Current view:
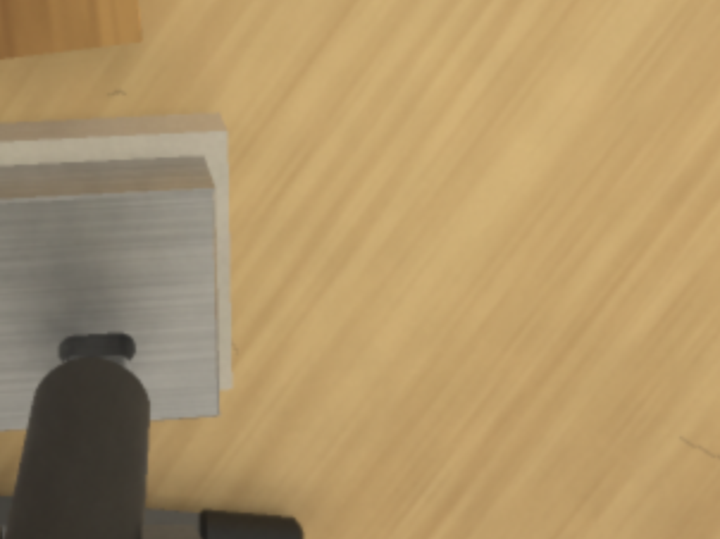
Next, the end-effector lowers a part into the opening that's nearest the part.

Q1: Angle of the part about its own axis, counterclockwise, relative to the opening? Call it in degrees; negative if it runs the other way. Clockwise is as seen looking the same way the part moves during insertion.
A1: -1
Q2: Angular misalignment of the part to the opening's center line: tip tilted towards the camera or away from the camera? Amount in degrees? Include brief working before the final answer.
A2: Tip at [96, 365]
30 mm back along its center line: [76, 524]
If it were straight, that would be at [105, 503]
The difference has a component of 19.9 px away from the camera
At about 9.27 px/mm, that's 19.9 / 9.27 = 2.1 mm
Its tail end leans asin(2.1 / 30) = 4° that way, so its tip points towards the camera
Answer: 4 degrees towards
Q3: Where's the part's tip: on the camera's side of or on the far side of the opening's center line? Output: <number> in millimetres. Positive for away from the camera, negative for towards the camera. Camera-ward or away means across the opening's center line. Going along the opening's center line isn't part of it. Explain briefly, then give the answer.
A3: Tip at [96, 365], opening at [97, 349]
Gap along the axis ≈ 1.5 mm
Pushed straight in, it lands at [96, 360]
Its miss has a component of 10.2 px away from the camera
Scale that way ≈ 7.74 px/mm
Offset = 10.2 / 7.74 = 1.3 mm
Answer: 1.3
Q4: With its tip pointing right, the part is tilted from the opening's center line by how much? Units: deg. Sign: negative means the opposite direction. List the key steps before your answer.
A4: Tip at [96, 365]
30 mm back along its center line: [76, 524]
If it were straight, that would be at [105, 503]
The difference has a component of 30.6 px left
At about 10.36 px/mm, that's 30.6 / 10.36 = 3.0 mm
Its tail end leans asin(3.0 / 30) = 6° that way, so its tip points right
Answer: 6
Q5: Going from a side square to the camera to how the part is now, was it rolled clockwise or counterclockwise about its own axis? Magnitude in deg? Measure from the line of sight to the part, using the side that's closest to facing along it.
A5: 8 degrees counterclockwise
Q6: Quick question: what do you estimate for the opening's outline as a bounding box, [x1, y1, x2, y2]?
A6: [58, 332, 135, 367]
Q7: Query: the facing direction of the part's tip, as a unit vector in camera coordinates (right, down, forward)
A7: [0.00, -0.29, 0.96]
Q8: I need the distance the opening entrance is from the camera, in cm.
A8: 16.4 cm
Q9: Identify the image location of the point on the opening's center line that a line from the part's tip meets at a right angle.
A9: [97, 355]
